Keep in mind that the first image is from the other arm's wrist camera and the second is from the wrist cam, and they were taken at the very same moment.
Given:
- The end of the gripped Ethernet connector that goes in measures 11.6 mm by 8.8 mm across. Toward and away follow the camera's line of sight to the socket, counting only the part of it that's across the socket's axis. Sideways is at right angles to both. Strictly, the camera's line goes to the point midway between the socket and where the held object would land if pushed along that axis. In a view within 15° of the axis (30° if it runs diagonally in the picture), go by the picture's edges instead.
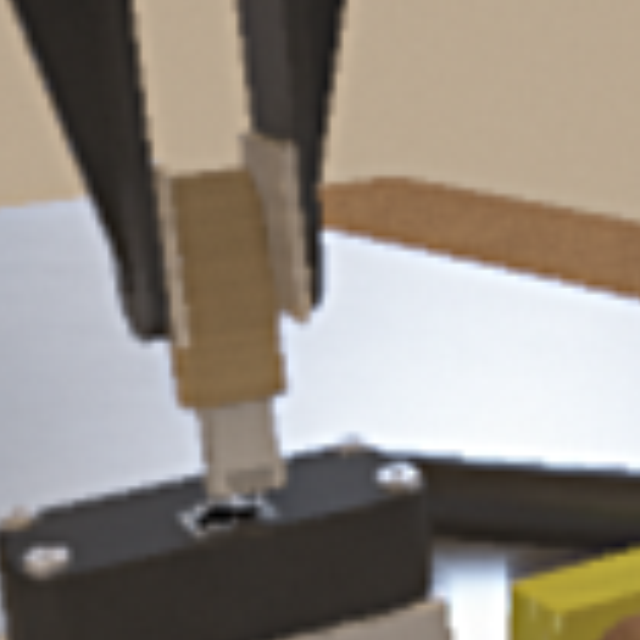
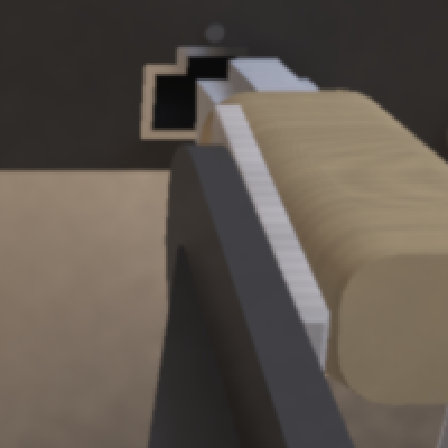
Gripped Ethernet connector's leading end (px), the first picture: (246, 491)
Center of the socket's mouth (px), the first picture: (228, 515)
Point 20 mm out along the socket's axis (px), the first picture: (215, 400)
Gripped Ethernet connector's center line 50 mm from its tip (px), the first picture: (203, 189)
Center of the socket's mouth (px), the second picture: (208, 102)
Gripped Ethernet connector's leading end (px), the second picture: (251, 110)
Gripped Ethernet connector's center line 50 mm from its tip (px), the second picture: (431, 313)
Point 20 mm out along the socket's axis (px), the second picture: (247, 210)
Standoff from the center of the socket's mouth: 3 mm
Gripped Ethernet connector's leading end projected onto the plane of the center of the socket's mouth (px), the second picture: (245, 95)
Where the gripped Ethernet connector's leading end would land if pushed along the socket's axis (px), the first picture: (248, 508)

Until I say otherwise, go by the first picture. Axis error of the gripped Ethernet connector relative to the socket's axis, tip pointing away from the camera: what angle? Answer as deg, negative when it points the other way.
-14

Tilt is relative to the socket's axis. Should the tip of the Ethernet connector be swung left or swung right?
It should be swung left.

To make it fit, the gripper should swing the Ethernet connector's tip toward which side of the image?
Left

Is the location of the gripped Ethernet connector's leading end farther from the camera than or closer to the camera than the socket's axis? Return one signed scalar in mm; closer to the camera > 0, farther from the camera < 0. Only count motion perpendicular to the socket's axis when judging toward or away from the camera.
-2

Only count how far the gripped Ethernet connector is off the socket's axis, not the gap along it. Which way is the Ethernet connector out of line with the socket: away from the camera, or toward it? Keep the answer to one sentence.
It is out of line away from the camera.

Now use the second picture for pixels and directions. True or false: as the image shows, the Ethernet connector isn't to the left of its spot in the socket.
True

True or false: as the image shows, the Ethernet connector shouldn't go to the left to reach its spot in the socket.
False
